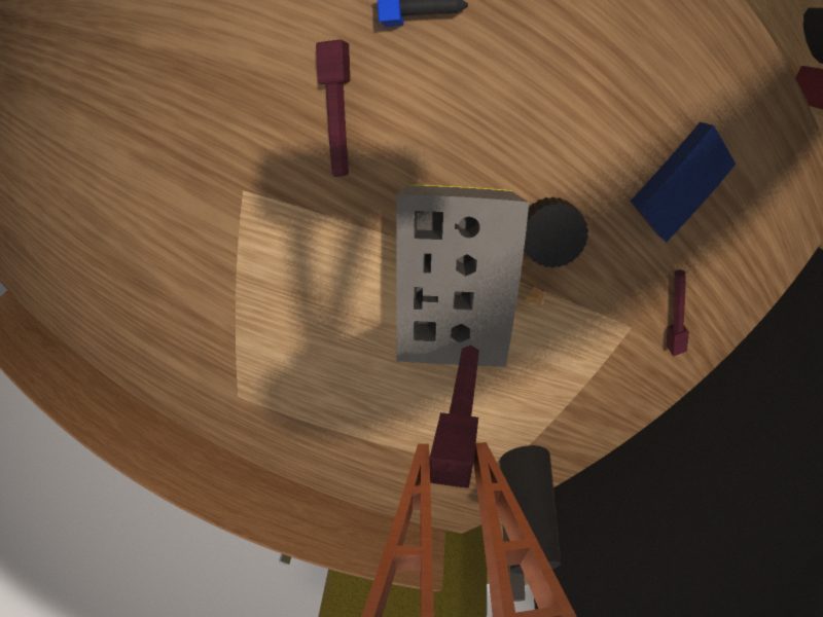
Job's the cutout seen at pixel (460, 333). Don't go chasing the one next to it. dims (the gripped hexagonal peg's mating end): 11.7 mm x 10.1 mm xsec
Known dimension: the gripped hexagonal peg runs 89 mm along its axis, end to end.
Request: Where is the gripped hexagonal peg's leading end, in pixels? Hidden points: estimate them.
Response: (470, 353)

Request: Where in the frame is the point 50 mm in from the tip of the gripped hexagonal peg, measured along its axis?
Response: (461, 409)

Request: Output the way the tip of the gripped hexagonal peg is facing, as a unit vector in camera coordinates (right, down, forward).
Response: [0.22, -0.41, 0.89]

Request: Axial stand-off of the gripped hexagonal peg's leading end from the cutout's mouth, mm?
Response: 13.1 mm

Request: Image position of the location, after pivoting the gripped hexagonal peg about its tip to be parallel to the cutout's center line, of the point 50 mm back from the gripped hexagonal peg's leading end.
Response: (475, 410)

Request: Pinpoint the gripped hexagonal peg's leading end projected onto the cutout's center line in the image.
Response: (461, 344)

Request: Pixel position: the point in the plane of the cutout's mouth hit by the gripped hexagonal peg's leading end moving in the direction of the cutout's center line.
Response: (468, 341)

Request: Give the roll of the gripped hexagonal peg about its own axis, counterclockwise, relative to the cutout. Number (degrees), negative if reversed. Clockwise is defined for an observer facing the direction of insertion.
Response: 1

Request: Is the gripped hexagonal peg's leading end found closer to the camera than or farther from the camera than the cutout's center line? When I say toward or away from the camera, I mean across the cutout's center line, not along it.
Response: Farther

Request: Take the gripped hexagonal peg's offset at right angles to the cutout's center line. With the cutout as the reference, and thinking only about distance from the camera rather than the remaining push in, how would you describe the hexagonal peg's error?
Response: Further from the camera than the target

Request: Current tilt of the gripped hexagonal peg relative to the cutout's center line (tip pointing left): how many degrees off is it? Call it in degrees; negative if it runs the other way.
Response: -8

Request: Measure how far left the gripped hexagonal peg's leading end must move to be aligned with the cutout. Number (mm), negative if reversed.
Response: 4.6

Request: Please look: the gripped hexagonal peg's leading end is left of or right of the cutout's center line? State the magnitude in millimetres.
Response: Right, 4.6 mm
